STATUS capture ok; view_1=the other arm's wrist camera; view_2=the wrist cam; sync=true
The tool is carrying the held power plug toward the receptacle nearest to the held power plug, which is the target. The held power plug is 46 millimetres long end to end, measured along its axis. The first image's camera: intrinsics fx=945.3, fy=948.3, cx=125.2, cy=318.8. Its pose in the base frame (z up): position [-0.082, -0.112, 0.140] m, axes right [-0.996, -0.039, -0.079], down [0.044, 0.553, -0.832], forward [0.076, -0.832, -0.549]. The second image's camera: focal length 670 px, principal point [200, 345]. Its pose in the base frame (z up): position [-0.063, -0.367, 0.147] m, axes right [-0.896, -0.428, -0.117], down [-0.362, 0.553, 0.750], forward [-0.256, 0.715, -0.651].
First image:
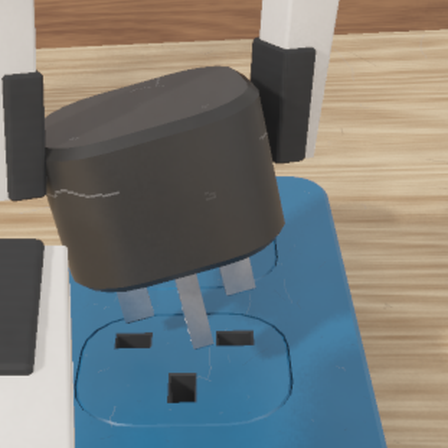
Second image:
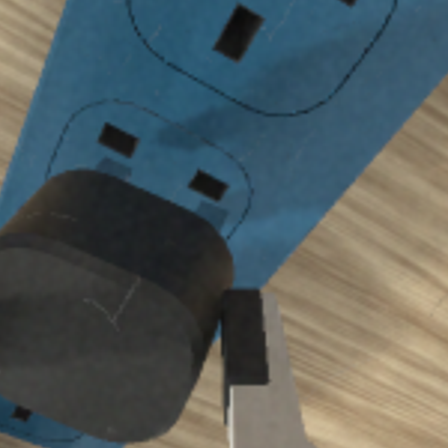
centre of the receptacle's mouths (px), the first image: [183, 365]
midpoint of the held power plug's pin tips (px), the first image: [196, 322]
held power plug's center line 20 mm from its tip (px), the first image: [172, 233]
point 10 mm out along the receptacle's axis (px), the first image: [180, 325]
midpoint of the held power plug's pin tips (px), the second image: [152, 227]
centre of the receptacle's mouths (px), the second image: [147, 194]
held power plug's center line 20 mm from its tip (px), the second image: [123, 274]
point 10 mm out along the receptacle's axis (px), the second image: [139, 221]
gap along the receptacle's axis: 10.3 mm
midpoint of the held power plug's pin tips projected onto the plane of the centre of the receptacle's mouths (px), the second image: [159, 198]
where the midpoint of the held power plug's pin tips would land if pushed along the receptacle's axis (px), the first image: [197, 363]
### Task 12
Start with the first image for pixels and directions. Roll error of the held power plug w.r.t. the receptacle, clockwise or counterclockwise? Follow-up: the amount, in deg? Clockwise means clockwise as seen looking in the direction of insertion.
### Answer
10° counterclockwise
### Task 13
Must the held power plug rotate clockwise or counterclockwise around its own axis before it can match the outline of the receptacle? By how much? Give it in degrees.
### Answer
10° clockwise
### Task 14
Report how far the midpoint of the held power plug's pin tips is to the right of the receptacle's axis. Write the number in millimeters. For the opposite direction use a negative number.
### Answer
3.1
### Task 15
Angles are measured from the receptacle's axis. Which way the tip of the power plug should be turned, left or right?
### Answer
It should be turned to the left.
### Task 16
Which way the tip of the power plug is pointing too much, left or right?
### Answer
It points too much to the right.
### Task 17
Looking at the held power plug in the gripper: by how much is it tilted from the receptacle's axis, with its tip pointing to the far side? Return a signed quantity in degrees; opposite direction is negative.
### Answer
-7
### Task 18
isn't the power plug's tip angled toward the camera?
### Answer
yes
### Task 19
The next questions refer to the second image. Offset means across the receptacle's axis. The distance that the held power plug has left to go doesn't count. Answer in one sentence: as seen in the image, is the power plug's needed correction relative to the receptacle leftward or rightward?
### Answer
Its needed correction is leftward.
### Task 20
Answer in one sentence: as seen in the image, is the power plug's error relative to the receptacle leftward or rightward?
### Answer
Its error is rightward.
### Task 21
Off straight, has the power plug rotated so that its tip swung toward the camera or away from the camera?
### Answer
Away from the camera
